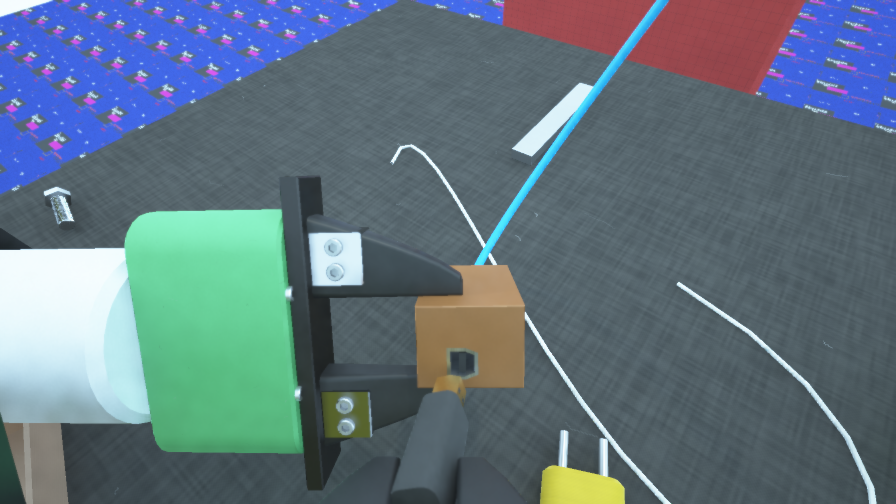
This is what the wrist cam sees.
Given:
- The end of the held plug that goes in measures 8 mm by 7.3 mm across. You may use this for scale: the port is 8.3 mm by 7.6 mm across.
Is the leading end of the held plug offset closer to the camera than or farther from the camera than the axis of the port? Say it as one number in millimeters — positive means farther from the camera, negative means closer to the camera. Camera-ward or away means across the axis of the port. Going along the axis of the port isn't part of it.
5.6
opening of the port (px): [462, 363]

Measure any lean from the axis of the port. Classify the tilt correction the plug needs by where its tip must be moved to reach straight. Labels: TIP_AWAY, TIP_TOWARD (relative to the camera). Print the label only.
TIP_AWAY

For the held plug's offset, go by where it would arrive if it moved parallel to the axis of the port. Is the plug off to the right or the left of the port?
It's off to the left.

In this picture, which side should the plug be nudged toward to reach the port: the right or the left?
It should be nudged toward the right.
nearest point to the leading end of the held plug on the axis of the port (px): [462, 369]
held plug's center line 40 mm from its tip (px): [425, 494]

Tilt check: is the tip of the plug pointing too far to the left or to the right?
right

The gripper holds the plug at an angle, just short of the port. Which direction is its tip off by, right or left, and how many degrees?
Right, 7.0 degrees
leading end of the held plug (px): [452, 385]
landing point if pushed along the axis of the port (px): [452, 380]
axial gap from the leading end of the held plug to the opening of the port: 3.7 mm
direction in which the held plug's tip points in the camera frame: [0.16, -0.32, 0.93]

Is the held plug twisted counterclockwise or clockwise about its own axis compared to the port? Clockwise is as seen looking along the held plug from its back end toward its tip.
counterclockwise

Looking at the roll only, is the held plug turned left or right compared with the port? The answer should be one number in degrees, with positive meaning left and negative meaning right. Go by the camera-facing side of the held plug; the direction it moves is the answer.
16.7
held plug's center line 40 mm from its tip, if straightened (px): [447, 474]
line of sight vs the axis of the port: 24.9°
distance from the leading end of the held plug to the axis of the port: 6.3 mm
